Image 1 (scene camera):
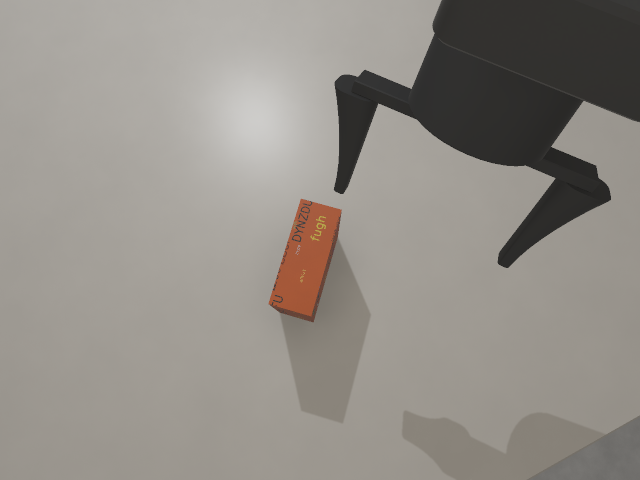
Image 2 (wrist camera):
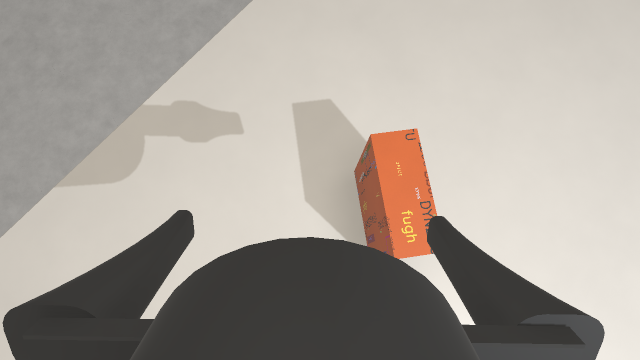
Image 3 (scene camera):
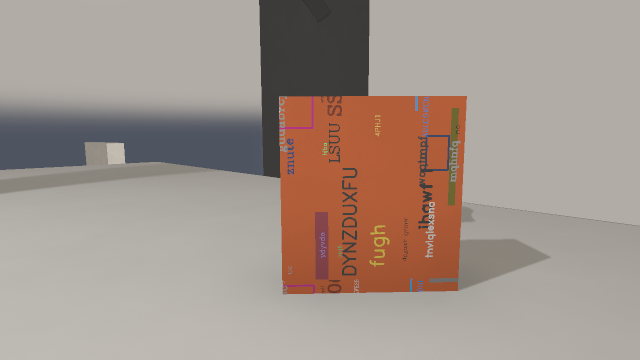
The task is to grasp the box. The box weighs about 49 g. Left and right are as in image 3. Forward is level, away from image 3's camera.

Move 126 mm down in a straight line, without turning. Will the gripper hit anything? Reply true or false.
true
